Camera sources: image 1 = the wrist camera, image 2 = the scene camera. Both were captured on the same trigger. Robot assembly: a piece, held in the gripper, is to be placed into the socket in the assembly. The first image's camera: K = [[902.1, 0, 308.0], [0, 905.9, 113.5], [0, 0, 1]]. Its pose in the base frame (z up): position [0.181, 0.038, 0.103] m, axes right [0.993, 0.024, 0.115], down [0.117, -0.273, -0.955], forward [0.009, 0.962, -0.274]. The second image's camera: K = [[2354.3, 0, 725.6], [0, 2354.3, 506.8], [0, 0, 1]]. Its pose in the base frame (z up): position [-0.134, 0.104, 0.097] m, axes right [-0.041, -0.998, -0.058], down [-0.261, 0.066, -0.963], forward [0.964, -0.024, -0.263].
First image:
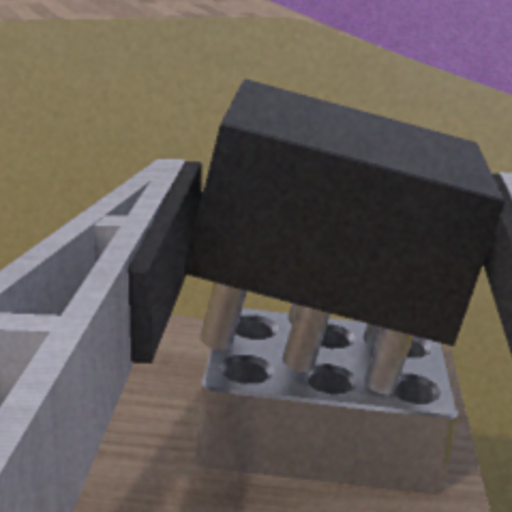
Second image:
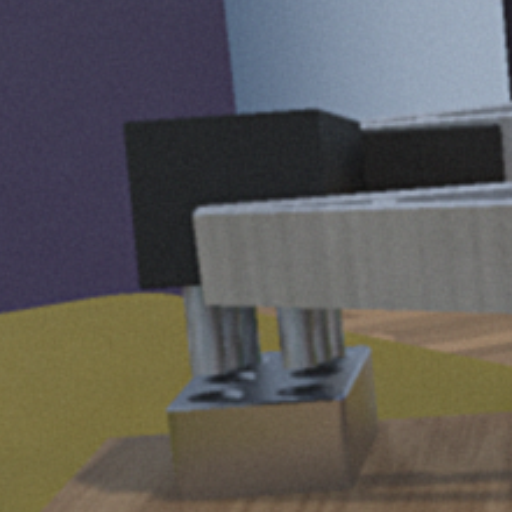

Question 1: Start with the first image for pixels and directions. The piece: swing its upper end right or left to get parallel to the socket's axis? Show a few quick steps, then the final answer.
Bottom at (300, 341)
30 mm back along its center line: (356, 154)
If it were straight, that would be at (324, 148)
The difference has a component of 31.8 px right
At about 7.21 px/mm, that's 31.8 / 7.21 = 4.4 mm
Its upper end leans asin(4.4 / 30) = 8° that way, so its bottom points left
Answer: left

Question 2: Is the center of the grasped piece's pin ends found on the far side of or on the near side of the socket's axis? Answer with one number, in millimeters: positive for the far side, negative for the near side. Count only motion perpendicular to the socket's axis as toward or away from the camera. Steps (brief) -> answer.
The first image: bottom at (300, 341), socket at (330, 356)
The second image: bottom at (271, 365), socket at (273, 375)
Let g be the gap along the axis, d the offset away from the first image's camera, and s the offset to the right in the first image
s ≈ -4.7 mm
In the first image it looks 1.5 mm out along the axis: 0.86 g + 0.51 d + 0.01 s = 1.5
In the second image it looks -0.1 mm across the axis (right is positive): -0.98 d + 0.22 s = -0.1
Solving: g = 2.4 mm, d = -1.0 mm
Answer: -1.0

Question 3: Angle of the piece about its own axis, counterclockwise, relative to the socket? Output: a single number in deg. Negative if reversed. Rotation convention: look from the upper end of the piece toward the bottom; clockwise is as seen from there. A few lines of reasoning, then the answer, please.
Across its bottom, its midline runs from (211, 317) to (389, 364)
Matched to the socket, that would run from (210, 318) to (389, 363)
So it's rolled about 1° clockwise
Answer: -1
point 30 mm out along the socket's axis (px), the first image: (356, 166)
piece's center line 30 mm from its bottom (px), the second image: (250, 144)
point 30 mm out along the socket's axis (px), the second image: (249, 159)
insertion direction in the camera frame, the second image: [0.06, 0.96, 0.26]
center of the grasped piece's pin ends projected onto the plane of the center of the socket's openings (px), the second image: (273, 381)
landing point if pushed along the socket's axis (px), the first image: (298, 355)

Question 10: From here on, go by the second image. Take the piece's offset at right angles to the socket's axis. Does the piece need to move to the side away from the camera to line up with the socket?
Yes

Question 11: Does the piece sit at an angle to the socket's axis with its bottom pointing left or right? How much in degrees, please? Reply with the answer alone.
left, 1 degree
